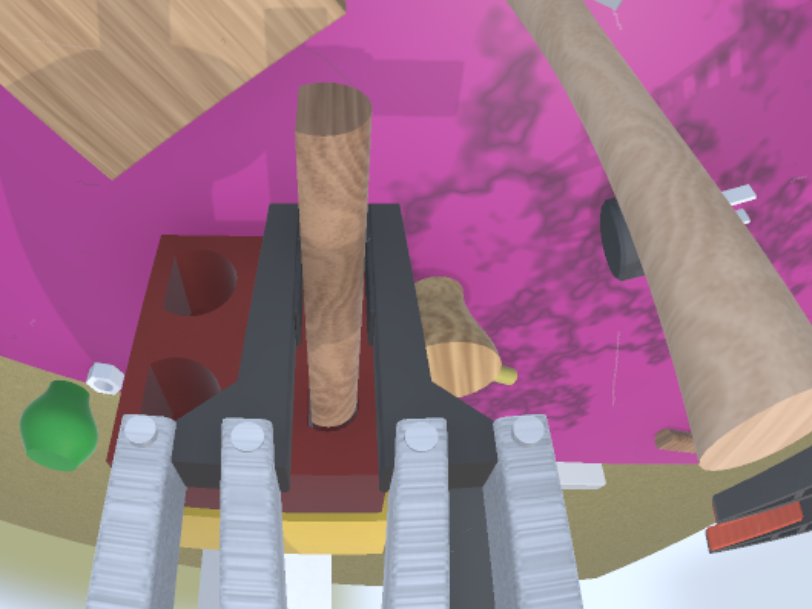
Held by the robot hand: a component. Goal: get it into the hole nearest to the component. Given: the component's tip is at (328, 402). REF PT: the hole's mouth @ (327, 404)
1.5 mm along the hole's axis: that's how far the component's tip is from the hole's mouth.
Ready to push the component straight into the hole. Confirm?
Yes. It's lined up and straight, so push it straight in.
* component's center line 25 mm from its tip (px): (327, 351)
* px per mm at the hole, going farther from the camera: 3.2
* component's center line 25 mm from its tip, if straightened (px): (327, 352)
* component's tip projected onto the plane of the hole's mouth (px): (328, 405)
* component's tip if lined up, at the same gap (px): (327, 401)
